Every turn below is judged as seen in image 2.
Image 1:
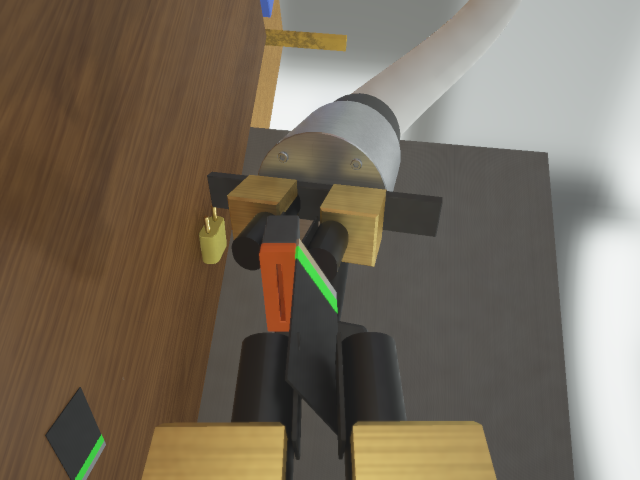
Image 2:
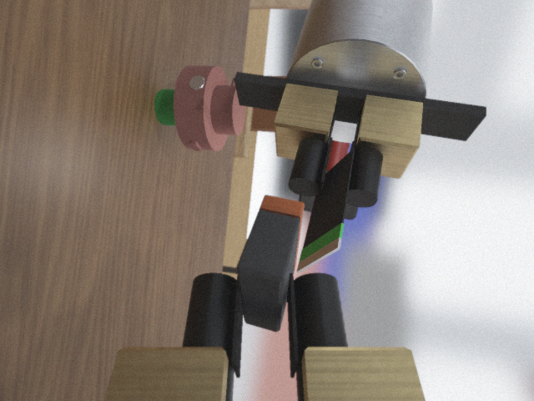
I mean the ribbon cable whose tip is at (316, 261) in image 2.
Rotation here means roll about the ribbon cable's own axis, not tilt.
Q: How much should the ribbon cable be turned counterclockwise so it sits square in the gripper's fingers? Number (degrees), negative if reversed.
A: 28.6

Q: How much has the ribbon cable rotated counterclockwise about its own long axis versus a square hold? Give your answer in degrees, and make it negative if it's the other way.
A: -28.6
